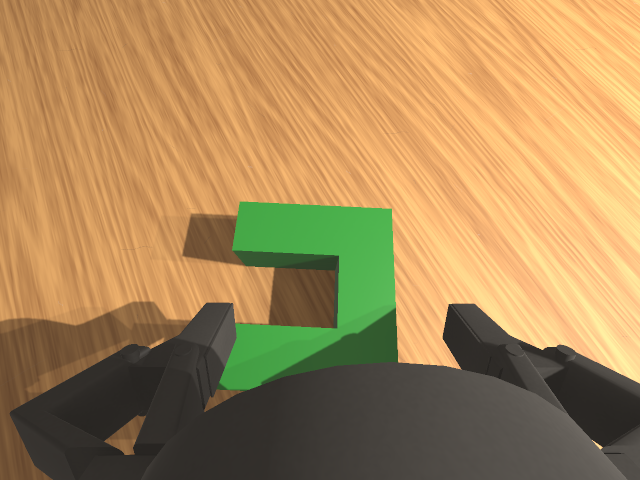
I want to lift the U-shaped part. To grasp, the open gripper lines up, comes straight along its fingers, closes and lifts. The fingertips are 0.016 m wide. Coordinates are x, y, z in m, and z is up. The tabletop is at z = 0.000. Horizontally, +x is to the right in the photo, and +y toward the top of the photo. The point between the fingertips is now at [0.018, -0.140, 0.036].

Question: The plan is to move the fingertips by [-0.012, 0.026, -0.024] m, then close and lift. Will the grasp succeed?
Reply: Yes

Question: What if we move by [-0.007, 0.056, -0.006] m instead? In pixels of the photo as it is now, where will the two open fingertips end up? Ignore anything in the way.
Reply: [235, 201] and [408, 202]

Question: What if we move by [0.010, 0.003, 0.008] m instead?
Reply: [256, 311] and [478, 312]
